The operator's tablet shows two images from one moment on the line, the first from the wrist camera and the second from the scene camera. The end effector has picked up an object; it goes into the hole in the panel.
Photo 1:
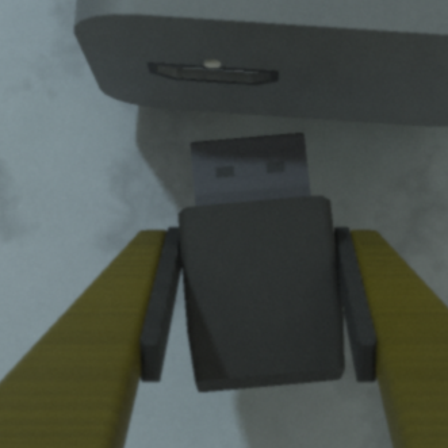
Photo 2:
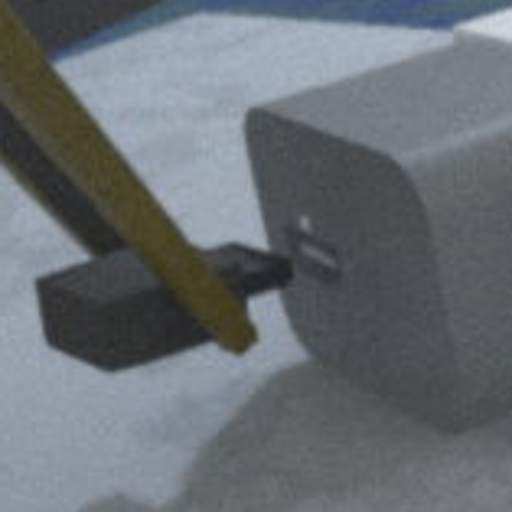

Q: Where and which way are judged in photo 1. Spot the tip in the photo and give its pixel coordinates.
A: (247, 142)
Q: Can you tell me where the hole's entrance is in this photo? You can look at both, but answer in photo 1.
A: (213, 74)
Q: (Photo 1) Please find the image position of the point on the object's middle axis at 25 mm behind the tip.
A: (266, 340)
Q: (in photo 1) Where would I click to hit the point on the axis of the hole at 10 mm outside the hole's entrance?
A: (208, 150)
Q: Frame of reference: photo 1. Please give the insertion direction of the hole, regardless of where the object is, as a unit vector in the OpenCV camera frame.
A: [0.07, -0.99, 0.14]
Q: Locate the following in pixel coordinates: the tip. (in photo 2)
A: (265, 264)
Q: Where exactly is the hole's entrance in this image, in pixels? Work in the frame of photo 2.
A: (313, 257)
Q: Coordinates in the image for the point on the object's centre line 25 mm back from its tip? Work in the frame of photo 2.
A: (105, 314)
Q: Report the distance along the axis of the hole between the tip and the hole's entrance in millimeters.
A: 9.4 mm
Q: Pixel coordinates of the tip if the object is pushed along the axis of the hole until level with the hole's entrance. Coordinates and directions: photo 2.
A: (324, 242)
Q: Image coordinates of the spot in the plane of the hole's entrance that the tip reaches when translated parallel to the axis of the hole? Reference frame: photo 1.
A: (252, 69)
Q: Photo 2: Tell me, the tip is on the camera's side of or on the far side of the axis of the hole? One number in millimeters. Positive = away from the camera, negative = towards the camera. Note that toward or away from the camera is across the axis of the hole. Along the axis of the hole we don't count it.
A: -5.9
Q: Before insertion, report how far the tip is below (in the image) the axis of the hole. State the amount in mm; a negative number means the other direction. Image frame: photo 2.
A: -1.4
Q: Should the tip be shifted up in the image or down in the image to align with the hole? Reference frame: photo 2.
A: Down
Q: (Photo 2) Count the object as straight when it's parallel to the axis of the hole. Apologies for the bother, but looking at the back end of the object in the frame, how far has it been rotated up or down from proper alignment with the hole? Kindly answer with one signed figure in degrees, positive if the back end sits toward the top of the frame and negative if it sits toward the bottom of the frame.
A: +2.2°
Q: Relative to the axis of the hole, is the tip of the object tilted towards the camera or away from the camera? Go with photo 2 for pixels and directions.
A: Away
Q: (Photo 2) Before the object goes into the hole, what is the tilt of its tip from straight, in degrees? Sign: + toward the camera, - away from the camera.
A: -10.8°
